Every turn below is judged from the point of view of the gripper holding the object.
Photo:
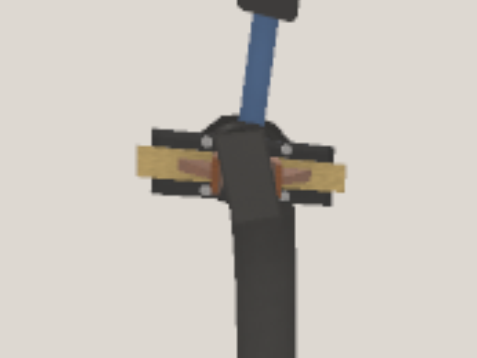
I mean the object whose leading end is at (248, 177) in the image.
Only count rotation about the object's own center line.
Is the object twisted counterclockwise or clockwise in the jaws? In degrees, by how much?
clockwise, 13°
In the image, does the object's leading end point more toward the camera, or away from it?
toward
